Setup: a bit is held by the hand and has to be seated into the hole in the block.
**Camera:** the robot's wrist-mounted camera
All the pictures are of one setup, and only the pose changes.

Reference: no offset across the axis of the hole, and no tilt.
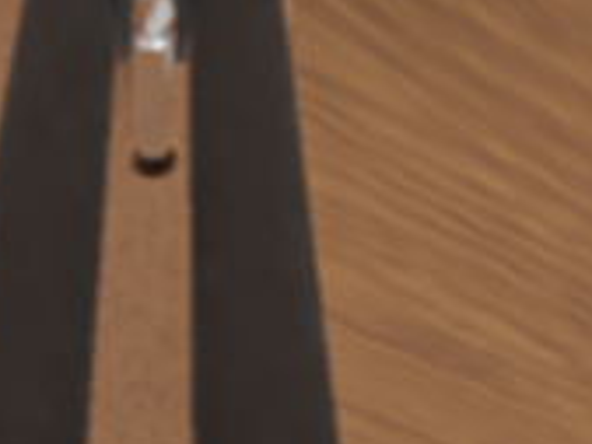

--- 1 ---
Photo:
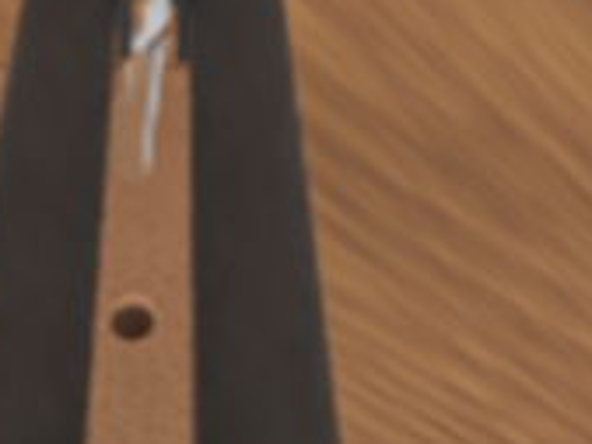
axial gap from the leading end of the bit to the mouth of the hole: 41 mm

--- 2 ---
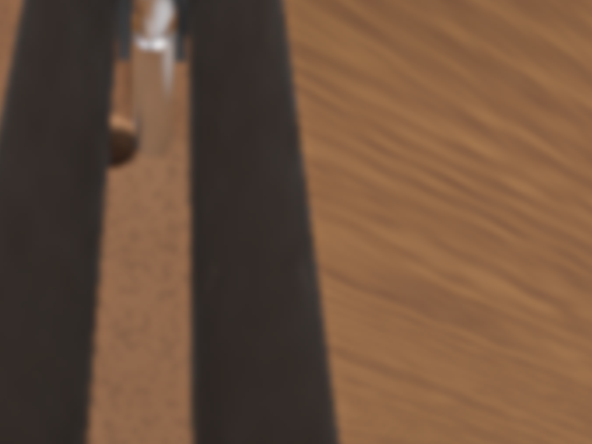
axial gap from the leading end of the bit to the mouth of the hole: 1 mm

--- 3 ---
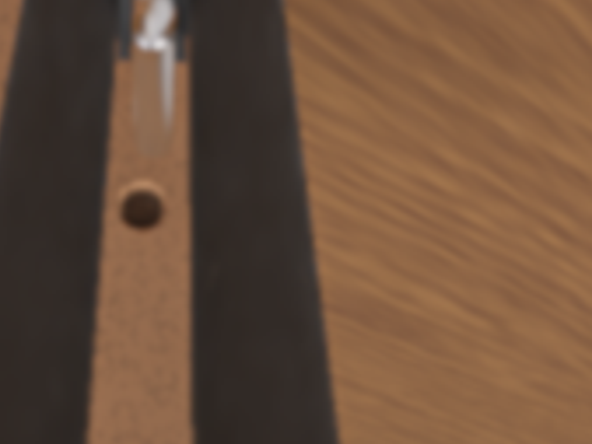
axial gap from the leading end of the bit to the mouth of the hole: 21 mm

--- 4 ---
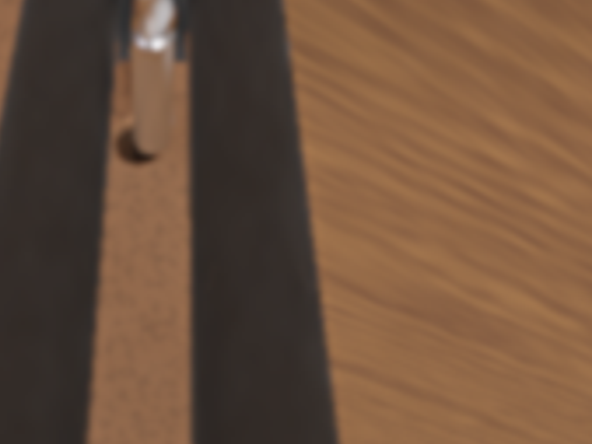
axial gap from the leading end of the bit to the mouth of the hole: 3 mm

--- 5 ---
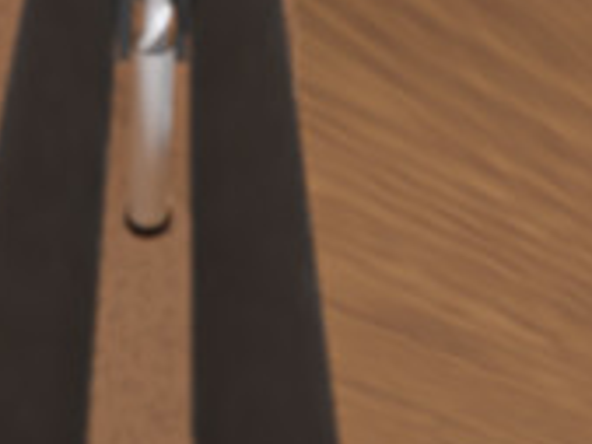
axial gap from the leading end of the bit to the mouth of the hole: 5 mm

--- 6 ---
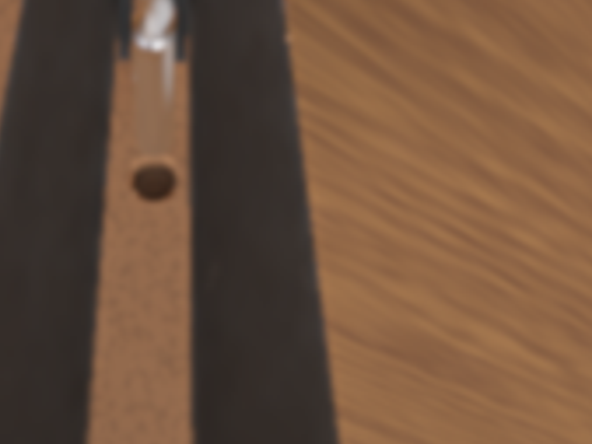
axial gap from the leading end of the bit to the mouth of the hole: 13 mm
